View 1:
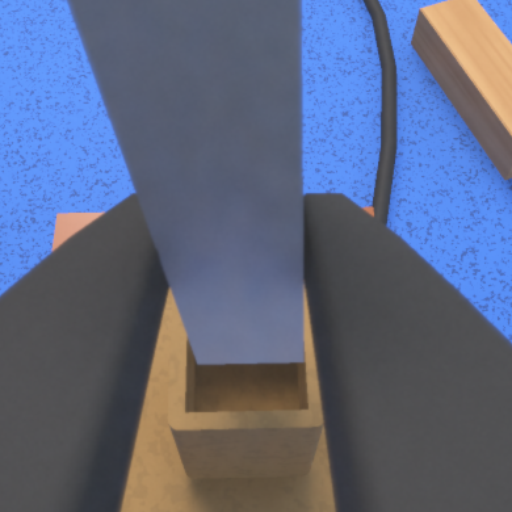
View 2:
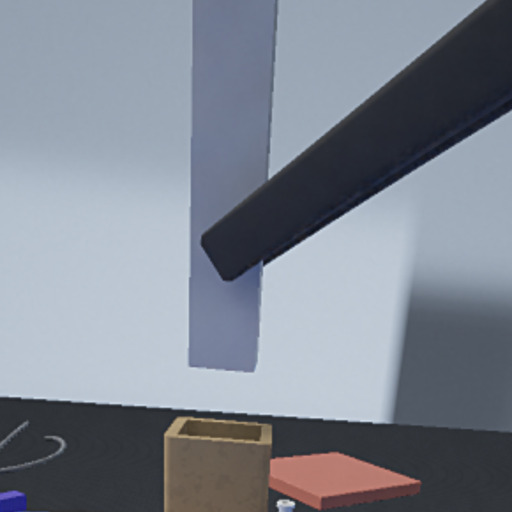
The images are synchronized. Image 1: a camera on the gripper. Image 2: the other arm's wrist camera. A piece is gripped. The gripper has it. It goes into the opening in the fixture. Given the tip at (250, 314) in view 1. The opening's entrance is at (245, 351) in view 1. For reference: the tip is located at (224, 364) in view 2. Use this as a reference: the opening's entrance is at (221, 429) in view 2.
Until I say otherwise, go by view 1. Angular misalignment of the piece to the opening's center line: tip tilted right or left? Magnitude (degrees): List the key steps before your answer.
Tip at (250, 314)
50 mm back along its center line: (225, 151)
If it were straight, that would be at (250, 150)
The difference has a component of 24.8 px left
At about 8.28 px/mm, that's 24.8 / 8.28 = 3.0 mm
Its tail end leans asin(3.0 / 50) = 3° that way, so its tip points right
=> Right, 3°

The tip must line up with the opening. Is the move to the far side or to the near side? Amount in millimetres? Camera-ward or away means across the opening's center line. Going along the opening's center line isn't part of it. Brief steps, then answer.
View 1: tip at (250, 314), opening at (245, 351)
View 2: tip at (224, 364), opening at (221, 429)
Let g be the gap along the axis, d the offset away from view 1's camera, and s the offset to the right in view 1
s ≈ 1.1 mm
In view 1 it looks 6.4 mm out along the axis: 0.34 g + 0.94 d - 0.01 s = 6.4
In view 2 it looks 18.4 mm out along the axis: 0.98 g + 0.01 d + 0.2 s = 18.4
Solving: g = 18.5 mm, d = 0.1 mm
=> Near side, 0.1 mm

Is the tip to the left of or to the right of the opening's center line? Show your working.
Tip at (250, 314), opening at (245, 351)
Gap along the axis ≈ 18.5 mm
Pushed straight in, it lands at (251, 351)
Its miss has a component of 5.4 px right
Scale that way ≈ 5.07 px/mm
Offset = 5.4 / 5.07 = 1.1 mm
=> Right

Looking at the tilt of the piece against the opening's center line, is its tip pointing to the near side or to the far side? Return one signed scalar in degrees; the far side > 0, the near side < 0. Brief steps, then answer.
If it were straight, the piece would be seen about 23° from end-on
It's seen about 23° from end-on
Its tail end leans 23 - 23 = 0°
=> 0
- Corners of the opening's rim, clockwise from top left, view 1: (187, 298), (301, 295), (308, 409), (184, 412)
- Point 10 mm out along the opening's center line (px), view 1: (245, 332)
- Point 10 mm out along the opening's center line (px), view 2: (223, 395)
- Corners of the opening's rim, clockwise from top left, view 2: (186, 419), (261, 425), (260, 441), (176, 434)
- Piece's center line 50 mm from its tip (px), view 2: (231, 162)
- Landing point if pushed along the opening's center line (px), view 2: (222, 429)
